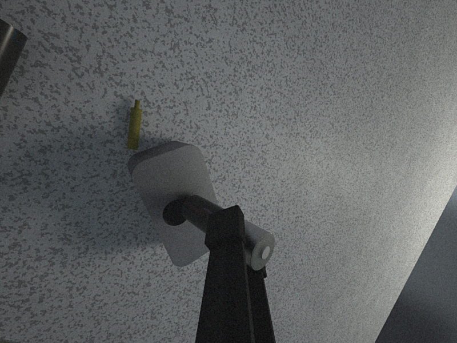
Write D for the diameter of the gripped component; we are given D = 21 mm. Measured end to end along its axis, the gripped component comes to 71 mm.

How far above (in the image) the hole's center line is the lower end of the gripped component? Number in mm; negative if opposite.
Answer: +3.8
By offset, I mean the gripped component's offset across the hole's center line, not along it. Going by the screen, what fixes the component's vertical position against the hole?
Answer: Bring it lower
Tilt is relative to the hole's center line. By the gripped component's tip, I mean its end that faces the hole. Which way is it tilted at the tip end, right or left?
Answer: left
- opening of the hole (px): x=176, y=212
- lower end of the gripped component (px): x=193, y=207
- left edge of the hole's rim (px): x=162, y=216
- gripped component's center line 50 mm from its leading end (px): x=237, y=235
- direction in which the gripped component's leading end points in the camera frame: [-0.68, -0.21, 0.71]
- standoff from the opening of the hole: 5.0 mm
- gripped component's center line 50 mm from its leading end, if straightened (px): x=224, y=239
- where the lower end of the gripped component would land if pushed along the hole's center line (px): x=190, y=205
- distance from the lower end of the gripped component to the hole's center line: 12.4 mm
